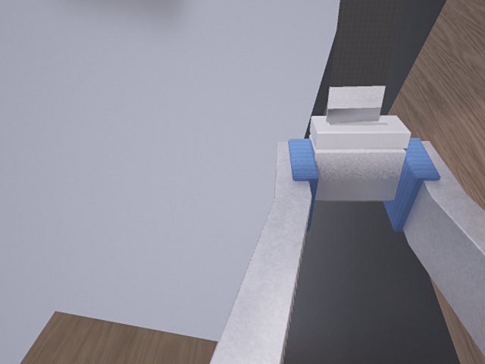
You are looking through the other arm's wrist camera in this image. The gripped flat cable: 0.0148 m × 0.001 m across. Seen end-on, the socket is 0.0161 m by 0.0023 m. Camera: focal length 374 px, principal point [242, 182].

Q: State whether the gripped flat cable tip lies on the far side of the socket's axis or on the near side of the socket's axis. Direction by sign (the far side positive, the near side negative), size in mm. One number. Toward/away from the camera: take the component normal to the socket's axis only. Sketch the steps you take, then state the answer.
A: Tip at [352, 120], socket at [359, 123]
Gap along the axis ≈ 0.5 mm
Pushed straight in, it lands at [351, 122]
Its miss has a component of 0.2 px to the far side
Scale that way ≈ 1.4 px/mm
Offset = 0.2 / 1.4 = 0.1 mm
Answer: 0.1
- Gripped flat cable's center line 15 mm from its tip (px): [360, 67]
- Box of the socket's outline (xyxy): [329, 121, 388, 125]
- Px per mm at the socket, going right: 3.7
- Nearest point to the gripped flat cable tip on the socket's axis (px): [359, 121]
